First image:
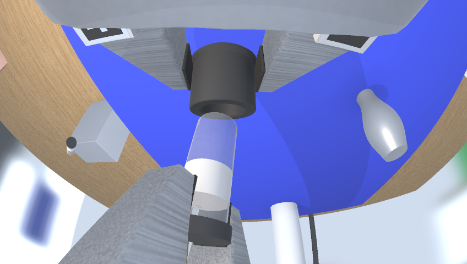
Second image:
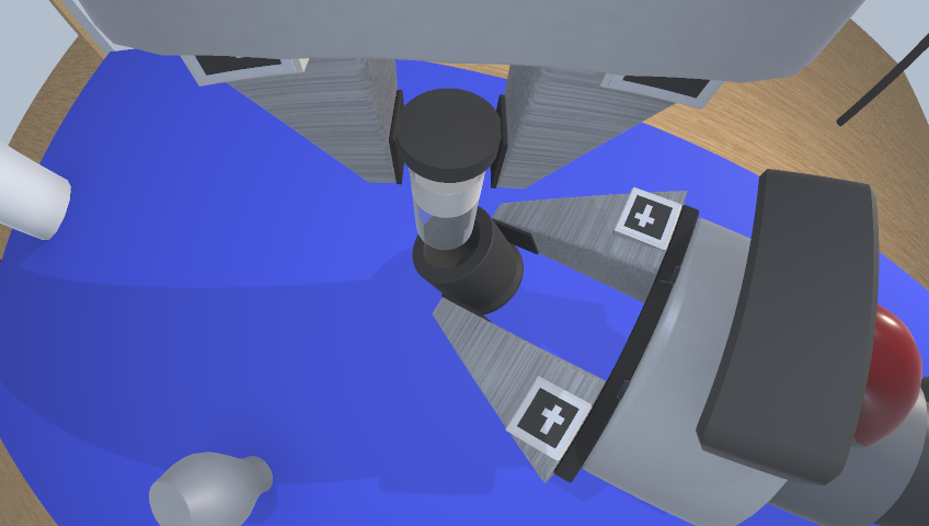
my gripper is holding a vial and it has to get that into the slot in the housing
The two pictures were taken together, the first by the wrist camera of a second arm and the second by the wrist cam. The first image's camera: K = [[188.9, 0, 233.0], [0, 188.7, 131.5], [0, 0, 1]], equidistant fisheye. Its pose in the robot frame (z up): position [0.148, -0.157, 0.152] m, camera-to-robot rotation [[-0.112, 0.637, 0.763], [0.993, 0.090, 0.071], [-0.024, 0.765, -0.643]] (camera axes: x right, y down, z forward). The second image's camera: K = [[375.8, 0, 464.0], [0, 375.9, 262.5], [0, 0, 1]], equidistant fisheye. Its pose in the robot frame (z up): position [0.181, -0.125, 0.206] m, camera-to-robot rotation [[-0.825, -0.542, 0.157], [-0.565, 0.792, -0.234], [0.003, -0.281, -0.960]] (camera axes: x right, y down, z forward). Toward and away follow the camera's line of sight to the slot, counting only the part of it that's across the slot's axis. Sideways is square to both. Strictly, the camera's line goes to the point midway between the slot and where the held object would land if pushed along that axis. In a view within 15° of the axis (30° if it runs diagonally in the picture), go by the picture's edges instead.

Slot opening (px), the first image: [222, 111]
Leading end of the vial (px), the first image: [217, 125]
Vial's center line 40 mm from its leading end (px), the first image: [200, 213]
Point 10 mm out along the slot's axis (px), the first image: [222, 132]
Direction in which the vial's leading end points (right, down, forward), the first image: [0.09, -0.74, 0.67]
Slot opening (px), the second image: [450, 240]
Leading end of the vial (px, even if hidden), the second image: [444, 224]
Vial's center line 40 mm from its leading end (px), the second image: [448, 150]
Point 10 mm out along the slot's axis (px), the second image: [436, 224]
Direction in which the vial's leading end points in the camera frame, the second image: [-0.07, 0.32, 0.95]
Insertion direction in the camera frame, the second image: [0.43, 0.45, 0.78]
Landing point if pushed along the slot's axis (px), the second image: [454, 235]
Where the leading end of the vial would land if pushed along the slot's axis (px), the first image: [217, 111]
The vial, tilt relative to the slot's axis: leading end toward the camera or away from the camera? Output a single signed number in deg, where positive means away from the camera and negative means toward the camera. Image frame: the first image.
30.6
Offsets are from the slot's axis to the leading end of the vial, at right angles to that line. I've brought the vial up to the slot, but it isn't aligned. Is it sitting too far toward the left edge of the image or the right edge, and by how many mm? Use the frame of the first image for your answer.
The left edge, 2.1 mm
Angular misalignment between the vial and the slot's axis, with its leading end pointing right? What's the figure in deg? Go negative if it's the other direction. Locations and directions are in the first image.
7.0
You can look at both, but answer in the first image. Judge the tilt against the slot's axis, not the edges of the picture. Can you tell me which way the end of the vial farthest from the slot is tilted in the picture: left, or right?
Left
